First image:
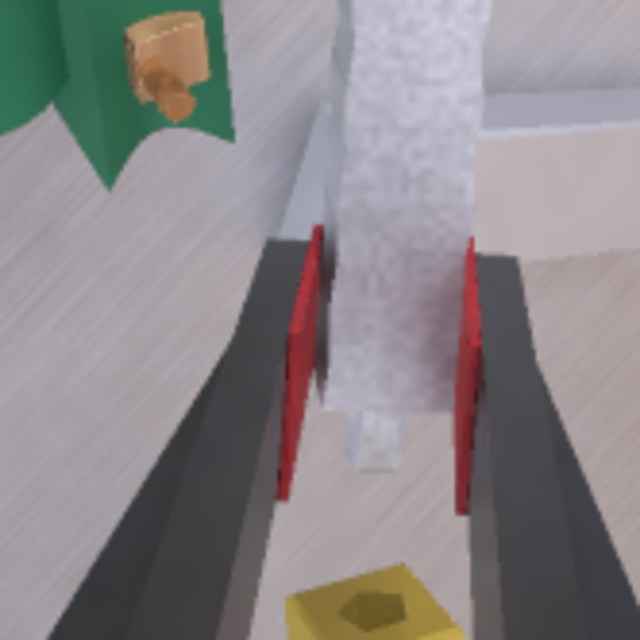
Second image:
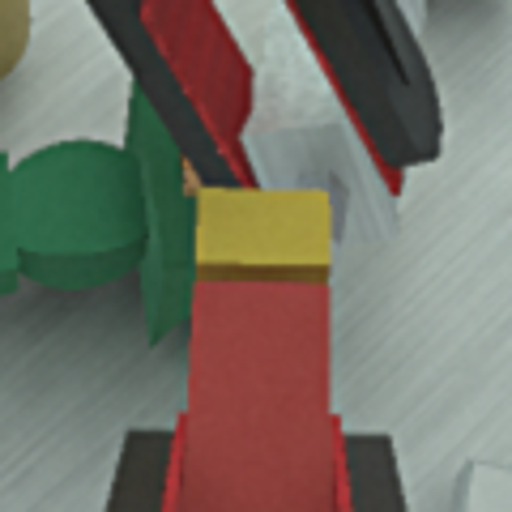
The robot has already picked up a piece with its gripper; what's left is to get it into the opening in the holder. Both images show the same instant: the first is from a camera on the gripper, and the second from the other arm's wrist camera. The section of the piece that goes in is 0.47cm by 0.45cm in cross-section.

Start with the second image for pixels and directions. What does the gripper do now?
Swing the piece's back end 6.9° left and 2.9° to the near side, pivoting on its tip. Turn it 18.1° counterclockwise, as seen from its back end. Shift the piece 3.9 mm left and 8.7 mm to the near side. Then guide it straight in.
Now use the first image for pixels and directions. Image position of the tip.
[373, 462]
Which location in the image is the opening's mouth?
[373, 609]
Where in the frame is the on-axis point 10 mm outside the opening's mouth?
[371, 482]
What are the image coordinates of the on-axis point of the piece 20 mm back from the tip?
[393, 208]
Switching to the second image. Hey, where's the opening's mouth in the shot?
[263, 231]
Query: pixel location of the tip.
[311, 244]
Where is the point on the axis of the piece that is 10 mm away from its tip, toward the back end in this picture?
[325, 162]
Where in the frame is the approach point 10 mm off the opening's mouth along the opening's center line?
[265, 138]
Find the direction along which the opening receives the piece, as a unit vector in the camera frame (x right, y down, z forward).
[0.00, 0.63, -0.77]
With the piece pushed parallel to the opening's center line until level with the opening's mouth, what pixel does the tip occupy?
[311, 305]
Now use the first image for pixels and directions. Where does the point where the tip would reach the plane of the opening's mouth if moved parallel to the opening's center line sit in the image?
[374, 539]
